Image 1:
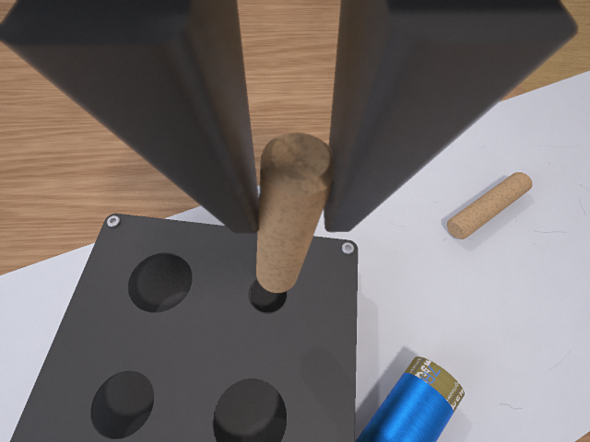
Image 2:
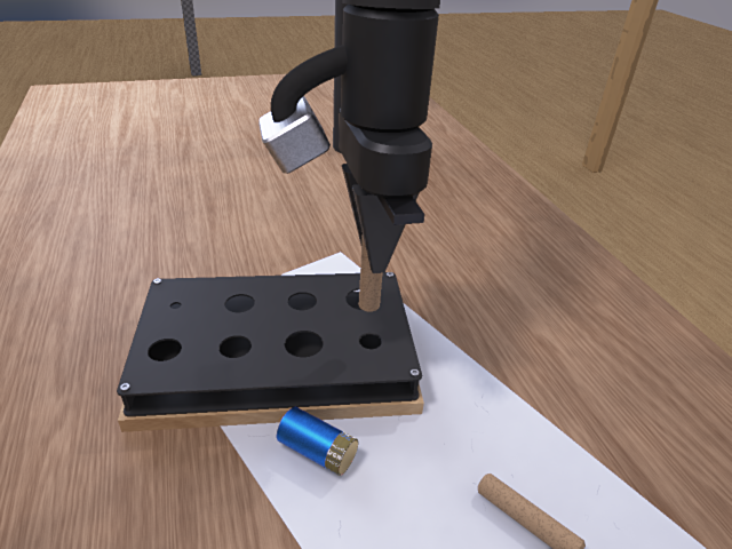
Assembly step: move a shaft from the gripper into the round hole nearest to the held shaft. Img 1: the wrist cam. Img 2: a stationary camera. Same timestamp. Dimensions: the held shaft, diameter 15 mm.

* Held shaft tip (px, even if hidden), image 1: [276, 274]
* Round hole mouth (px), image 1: [268, 293]
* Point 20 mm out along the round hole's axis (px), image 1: [267, 279]
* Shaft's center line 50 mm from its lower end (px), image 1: [290, 204]
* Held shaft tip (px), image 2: [369, 306]
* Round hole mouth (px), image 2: [370, 340]
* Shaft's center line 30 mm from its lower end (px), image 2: [371, 274]
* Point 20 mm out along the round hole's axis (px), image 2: [372, 320]
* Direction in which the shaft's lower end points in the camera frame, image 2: [-0.04, 0.76, 0.65]
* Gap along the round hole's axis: 38.0 mm
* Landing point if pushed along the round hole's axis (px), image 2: [366, 345]
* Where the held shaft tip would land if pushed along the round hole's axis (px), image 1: [276, 302]
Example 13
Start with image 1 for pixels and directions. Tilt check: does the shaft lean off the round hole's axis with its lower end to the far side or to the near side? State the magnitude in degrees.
Far side, 1°
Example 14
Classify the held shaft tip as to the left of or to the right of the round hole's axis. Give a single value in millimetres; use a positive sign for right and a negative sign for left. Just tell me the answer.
+3.8
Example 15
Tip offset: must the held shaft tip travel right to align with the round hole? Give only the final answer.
No
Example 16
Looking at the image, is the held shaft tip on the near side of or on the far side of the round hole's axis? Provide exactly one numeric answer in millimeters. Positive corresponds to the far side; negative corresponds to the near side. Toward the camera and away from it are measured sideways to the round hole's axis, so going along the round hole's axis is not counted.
-4.4
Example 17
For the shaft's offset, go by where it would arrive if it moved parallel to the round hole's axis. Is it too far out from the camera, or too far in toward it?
Too far in toward the camera, 4.4 mm.
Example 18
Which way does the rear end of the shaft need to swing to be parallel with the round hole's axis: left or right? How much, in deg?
Left, 4°
